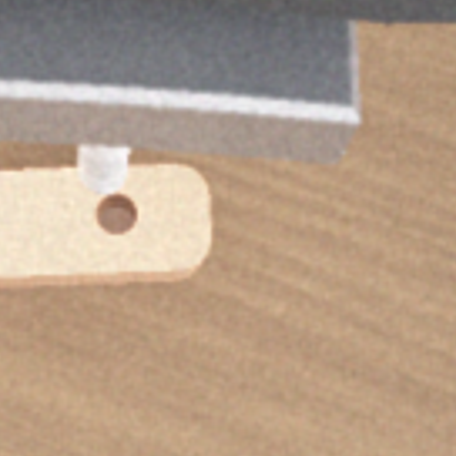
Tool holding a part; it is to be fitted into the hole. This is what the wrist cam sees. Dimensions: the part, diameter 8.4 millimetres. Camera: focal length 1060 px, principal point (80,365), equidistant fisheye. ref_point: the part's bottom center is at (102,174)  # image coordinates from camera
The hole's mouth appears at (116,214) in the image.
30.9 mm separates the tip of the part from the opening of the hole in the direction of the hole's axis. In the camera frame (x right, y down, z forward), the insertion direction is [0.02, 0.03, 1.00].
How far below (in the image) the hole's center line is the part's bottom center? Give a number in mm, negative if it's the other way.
-1.9
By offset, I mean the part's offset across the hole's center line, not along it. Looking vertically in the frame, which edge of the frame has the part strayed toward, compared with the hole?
The top edge
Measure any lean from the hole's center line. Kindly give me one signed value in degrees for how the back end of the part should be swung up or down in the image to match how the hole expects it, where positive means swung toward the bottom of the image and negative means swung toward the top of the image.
+11°
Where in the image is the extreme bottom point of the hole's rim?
(116,235)
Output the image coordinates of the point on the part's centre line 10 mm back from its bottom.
(103,151)
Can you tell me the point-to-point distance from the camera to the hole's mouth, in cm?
22.0 cm
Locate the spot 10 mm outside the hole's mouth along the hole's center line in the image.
(117,205)
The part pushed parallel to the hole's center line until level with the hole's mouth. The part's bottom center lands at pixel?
(103,205)
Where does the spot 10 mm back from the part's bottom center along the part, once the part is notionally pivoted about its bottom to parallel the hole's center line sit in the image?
(102,162)
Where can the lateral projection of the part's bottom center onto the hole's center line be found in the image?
(118,185)
